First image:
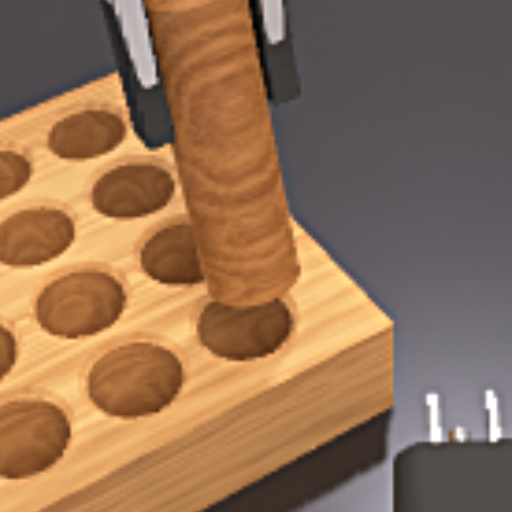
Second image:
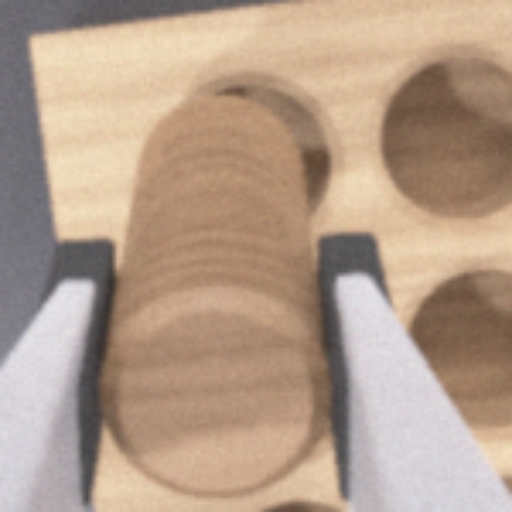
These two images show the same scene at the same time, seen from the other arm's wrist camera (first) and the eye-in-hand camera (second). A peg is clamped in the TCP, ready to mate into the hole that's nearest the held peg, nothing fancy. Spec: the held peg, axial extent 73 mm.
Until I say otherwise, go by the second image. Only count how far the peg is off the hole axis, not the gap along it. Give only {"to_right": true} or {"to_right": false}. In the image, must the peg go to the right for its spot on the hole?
{"to_right": true}
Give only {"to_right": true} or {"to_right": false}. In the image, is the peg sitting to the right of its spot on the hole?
{"to_right": false}
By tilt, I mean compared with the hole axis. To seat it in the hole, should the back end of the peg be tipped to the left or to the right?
left
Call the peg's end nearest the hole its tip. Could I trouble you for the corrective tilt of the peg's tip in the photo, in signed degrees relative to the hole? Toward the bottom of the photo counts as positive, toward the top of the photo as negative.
+12°
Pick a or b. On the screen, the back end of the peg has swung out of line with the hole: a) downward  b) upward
a
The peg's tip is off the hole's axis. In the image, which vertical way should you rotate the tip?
Down
